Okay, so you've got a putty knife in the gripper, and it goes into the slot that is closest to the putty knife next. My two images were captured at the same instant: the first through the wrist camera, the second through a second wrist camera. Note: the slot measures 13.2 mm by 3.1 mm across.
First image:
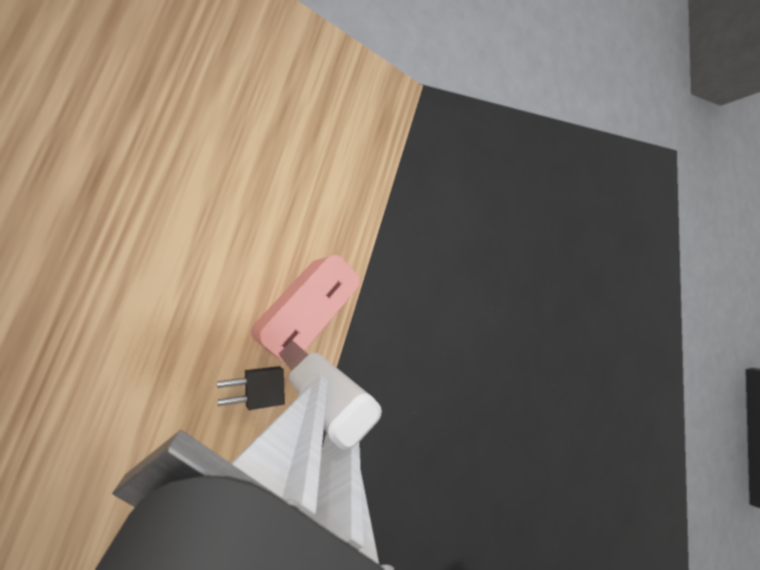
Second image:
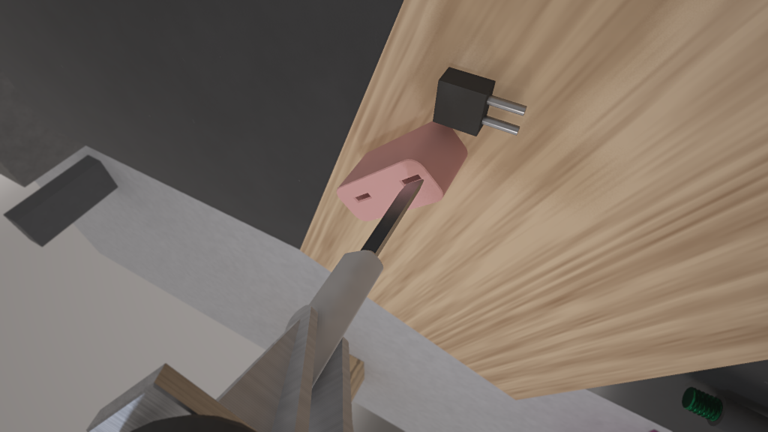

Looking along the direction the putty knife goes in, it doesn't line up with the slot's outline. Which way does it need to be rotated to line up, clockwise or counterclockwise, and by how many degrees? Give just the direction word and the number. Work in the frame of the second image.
counterclockwise 5

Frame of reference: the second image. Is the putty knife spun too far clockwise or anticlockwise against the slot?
clockwise

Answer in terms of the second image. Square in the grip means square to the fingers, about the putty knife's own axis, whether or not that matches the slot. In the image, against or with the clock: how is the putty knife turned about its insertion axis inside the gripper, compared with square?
with the clock

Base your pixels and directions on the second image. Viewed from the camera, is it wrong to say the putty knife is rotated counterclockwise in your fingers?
Yes

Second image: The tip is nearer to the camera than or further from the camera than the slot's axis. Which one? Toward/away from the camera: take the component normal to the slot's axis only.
Nearer

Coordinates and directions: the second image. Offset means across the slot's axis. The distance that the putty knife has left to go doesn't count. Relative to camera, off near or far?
Near

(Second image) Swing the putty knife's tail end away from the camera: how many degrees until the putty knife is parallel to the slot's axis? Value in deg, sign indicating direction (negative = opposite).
5

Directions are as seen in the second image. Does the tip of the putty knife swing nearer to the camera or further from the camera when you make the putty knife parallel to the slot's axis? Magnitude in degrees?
Nearer, 5°

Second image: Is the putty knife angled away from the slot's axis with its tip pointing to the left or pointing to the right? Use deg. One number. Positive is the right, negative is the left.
0

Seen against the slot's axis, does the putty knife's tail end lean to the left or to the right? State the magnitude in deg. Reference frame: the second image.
0°

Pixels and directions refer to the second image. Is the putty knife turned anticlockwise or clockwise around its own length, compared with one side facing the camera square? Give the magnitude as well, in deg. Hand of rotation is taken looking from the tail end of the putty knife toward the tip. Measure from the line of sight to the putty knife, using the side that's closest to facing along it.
Clockwise, 31°

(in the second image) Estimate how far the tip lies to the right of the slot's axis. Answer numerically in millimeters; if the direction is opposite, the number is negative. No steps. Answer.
2.5

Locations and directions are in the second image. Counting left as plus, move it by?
2.5 mm
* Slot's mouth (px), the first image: [290, 339]
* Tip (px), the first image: [285, 347]
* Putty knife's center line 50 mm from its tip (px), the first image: [304, 367]
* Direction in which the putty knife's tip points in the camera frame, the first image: [-0.43, -0.07, 0.90]
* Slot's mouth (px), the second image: [410, 180]
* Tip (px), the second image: [415, 182]
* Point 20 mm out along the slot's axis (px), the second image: [393, 205]
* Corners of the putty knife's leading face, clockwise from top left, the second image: [406, 183], [423, 179], [424, 180], [407, 185]
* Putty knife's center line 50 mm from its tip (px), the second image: [371, 249]
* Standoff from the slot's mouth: 3.7 mm
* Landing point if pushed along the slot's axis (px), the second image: [418, 177]
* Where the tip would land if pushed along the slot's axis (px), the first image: [284, 346]

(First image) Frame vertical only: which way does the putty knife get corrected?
Toward the top
